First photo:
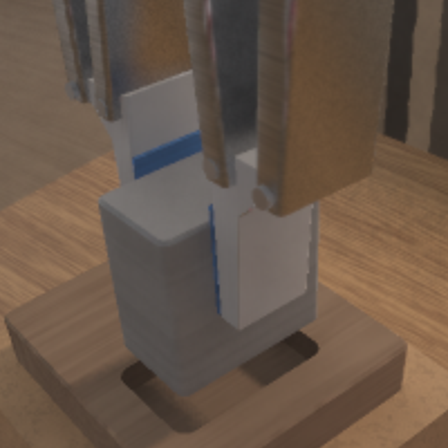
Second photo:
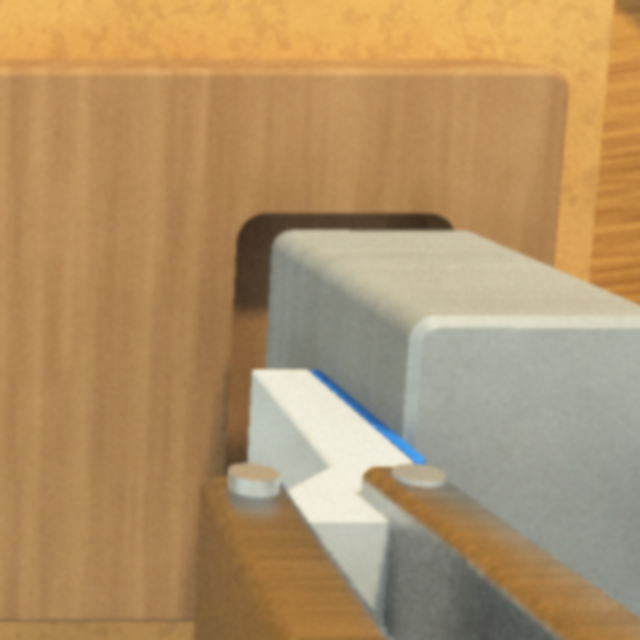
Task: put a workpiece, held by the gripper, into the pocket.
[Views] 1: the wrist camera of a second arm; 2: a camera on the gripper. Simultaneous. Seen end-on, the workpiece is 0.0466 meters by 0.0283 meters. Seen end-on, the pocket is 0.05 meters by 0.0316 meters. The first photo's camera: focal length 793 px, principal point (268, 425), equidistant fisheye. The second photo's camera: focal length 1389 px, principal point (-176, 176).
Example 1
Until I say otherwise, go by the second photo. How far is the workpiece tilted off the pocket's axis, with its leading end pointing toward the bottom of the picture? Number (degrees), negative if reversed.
0
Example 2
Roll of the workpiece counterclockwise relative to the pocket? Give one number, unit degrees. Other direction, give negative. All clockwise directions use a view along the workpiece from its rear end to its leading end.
0
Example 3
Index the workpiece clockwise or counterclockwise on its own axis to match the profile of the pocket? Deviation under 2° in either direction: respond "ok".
ok
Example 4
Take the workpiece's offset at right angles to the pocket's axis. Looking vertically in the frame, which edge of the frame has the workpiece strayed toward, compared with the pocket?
The top edge
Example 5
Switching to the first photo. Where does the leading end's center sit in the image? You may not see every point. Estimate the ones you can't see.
(221, 332)
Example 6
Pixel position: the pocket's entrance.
(220, 361)
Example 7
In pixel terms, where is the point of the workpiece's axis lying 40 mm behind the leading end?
(211, 206)
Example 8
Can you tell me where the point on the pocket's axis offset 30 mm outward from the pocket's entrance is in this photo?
(213, 275)
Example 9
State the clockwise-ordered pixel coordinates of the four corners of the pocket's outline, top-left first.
(115, 374), (252, 296), (325, 348), (182, 439)
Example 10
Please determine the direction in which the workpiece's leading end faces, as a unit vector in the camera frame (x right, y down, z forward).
[0.02, 0.66, 0.75]
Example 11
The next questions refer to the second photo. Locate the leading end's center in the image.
(364, 394)
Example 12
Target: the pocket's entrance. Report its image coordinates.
(337, 381)
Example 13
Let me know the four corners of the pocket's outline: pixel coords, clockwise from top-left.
(237, 212), (458, 212), (434, 543), (221, 543)
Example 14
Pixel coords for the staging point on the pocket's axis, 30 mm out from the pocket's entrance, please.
(425, 454)
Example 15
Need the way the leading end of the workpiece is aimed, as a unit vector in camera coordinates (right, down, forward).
[0.01, -0.16, 0.99]
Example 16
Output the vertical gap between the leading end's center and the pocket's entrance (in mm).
10 mm
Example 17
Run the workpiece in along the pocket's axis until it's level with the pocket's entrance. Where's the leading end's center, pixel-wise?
(337, 372)
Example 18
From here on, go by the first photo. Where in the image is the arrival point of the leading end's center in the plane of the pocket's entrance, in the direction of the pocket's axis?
(224, 358)
